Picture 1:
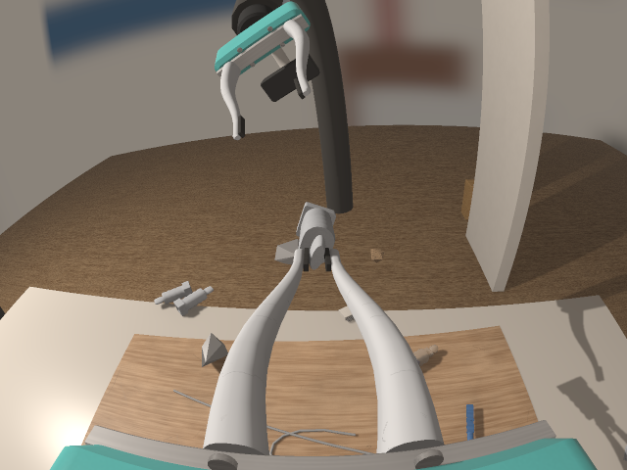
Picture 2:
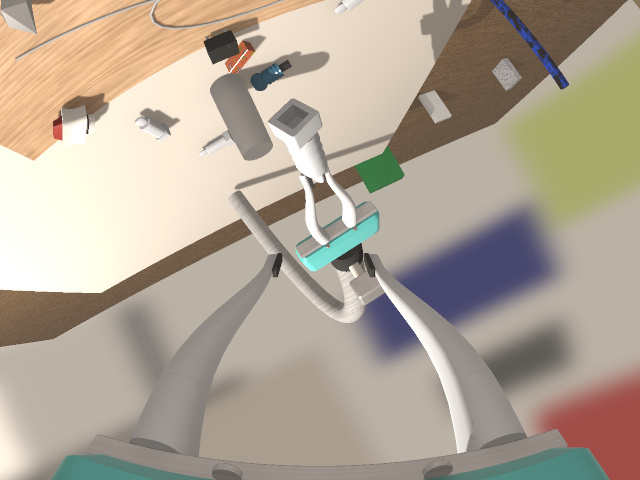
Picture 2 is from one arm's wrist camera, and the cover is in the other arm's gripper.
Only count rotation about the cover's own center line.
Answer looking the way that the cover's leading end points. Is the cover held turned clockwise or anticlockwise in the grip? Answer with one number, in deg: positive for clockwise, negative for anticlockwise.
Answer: 17.7
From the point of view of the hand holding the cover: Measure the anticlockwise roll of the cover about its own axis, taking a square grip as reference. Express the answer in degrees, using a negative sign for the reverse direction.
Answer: -17.7
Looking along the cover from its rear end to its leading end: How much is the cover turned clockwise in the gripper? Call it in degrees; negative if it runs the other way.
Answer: 17.7
